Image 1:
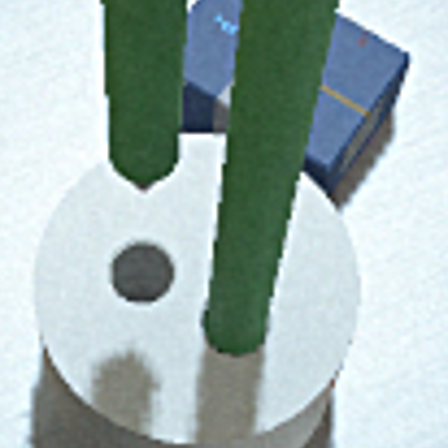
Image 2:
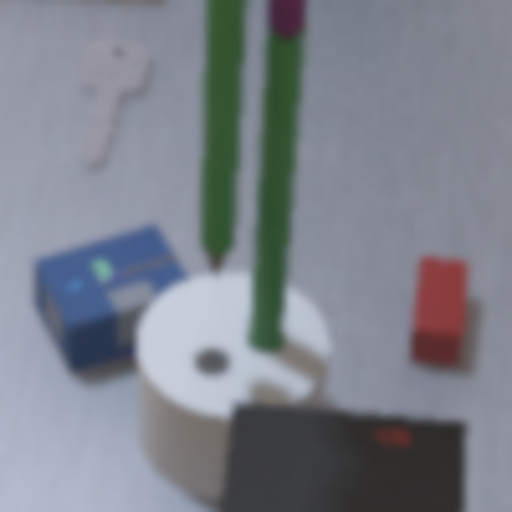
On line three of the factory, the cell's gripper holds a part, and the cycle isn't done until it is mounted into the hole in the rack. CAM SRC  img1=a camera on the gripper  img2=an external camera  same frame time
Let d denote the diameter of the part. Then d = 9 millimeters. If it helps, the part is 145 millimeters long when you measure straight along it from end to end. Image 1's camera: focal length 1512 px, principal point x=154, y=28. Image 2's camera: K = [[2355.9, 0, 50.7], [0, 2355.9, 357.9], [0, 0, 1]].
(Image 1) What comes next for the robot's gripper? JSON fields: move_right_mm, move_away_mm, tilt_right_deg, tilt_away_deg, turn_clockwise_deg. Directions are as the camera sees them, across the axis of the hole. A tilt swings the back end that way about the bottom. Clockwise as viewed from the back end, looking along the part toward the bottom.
{"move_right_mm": -0.3, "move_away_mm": -0.1, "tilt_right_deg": 0, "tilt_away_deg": 0, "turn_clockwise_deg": 0}
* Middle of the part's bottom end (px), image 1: x=144, y=190
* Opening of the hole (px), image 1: x=141, y=272
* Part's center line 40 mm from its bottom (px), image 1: x=144, y=45
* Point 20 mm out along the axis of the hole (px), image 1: x=141, y=221
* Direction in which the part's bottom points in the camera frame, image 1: [-0.01, 0.49, 0.87]
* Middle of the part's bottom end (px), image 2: x=215, y=277
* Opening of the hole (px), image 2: x=212, y=361
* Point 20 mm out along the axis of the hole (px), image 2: x=214, y=308
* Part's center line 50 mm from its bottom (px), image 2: x=221, y=127
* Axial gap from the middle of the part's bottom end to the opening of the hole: 31.1 mm
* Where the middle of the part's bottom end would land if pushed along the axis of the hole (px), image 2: x=212, y=360
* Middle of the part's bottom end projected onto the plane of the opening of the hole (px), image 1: x=143, y=271

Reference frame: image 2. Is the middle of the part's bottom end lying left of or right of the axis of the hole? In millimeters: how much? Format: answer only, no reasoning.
Right, 0.1 mm
